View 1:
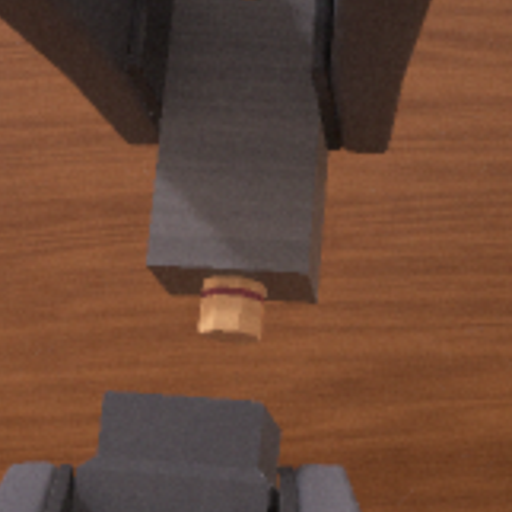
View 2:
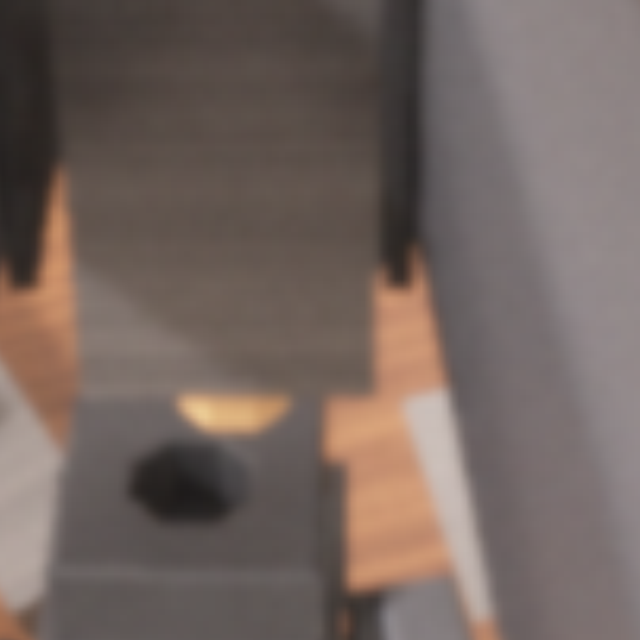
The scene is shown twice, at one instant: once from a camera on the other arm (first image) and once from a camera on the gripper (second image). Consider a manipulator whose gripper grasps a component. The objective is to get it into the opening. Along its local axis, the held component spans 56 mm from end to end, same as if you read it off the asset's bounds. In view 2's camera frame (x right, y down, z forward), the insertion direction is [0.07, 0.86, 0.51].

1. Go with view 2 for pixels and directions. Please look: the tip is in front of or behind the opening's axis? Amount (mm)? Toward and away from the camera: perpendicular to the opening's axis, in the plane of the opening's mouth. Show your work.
View 2: tip at (234, 396), opening at (192, 479)
View 1: tip at (229, 337), opening at (197, 408)
Let g be the gap along the axis, d the offset away from view 2's camera, and s the offset to the right in view 2
s ≈ 2.7 mm
In view 2 it looks 4.8 mm out along the axis: 0.7 g + 0.71 d - 0.01 s = 4.8
In view 1 it looks 7.7 mm out along the axis: 0.99 g - 0.15 d + 0.02 s = 7.7
Solving: g = 7.6 mm, d = -0.7 mm
So: in front, 0.7 mm

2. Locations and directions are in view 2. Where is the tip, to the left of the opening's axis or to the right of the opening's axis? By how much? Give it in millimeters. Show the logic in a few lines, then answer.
Tip at (234, 396), opening at (192, 479)
Gap along the axis ≈ 7.6 mm
Pushed straight in, it lands at (237, 486)
Its miss has a component of 45.3 px to the right
Scale that way ≈ 16.57 px/mm
Offset = 45.3 / 16.57 = 2.7 mm
So: right, 2.7 mm
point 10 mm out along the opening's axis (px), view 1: (206, 314)
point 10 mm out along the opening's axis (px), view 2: (186, 360)
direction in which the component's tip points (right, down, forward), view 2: [0.07, 0.86, 0.51]
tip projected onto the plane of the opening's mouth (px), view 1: (222, 409)

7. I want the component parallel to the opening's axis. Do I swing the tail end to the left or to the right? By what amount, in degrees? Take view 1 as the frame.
0 deg
